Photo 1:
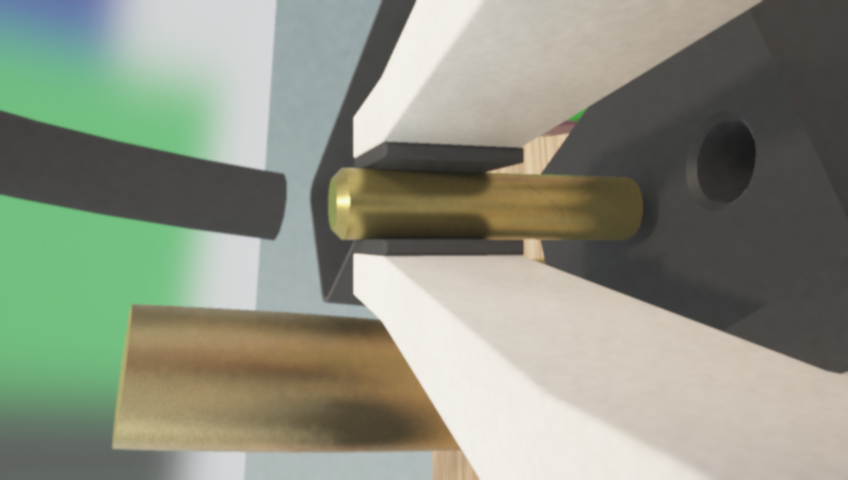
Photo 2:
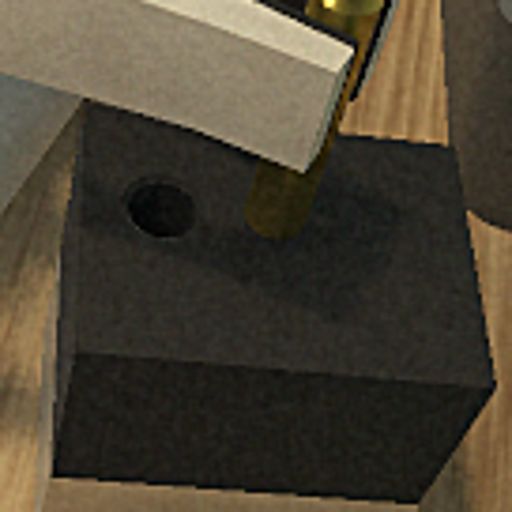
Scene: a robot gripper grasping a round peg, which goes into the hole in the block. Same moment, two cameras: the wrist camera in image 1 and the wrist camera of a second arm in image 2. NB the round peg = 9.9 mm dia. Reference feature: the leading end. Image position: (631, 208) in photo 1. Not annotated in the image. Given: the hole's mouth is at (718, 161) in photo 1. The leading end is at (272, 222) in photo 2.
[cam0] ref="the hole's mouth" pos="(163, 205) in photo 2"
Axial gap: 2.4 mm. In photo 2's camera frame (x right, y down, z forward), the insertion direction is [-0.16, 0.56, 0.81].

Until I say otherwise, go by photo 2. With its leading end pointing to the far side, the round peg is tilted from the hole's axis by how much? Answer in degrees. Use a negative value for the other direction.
-2.7

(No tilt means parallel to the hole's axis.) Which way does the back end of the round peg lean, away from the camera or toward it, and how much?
Away from the camera, 2.7 degrees.

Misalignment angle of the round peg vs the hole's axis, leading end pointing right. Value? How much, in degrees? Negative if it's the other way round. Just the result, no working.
0.9

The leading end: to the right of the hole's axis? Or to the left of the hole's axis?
Right

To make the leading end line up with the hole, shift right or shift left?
Left
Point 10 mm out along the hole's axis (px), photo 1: (654, 155)
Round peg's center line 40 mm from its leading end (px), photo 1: (385, 204)
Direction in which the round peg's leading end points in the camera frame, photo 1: [0.95, 0.00, 0.30]
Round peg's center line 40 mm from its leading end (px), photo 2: (337, 26)
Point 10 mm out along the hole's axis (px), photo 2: (174, 164)
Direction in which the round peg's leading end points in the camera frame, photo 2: [-0.16, 0.60, 0.78]
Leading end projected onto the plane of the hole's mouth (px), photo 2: (269, 231)
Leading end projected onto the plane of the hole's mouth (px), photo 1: (644, 209)

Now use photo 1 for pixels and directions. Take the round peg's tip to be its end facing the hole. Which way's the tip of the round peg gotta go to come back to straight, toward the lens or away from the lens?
Toward

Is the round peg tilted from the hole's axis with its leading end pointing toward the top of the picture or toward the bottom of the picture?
Up

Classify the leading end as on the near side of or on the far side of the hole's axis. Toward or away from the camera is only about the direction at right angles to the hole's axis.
Far side

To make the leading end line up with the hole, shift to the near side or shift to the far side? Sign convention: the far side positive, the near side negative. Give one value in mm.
-15.8
